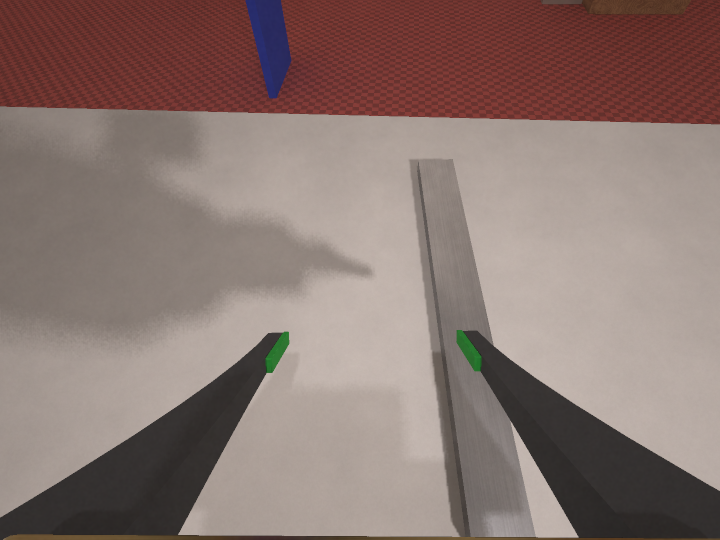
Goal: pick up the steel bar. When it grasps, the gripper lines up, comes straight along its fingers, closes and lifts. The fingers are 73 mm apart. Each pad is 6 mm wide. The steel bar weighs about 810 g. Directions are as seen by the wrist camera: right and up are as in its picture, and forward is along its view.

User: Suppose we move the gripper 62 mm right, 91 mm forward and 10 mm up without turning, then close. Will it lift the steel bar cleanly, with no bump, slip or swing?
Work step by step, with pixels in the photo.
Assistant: Open fingertips: [404, 299] and [513, 298]
Their height above the table: 8 mm
Way in: clear.
The fingers overlap it by 9 mm from their tips.
Width at the pads: 29 mm
Once gripped, the pads press on it head-on.
Weight: about 810 g
Center of mass: [457, 298]
The pads can hold that.
Answer: Yes
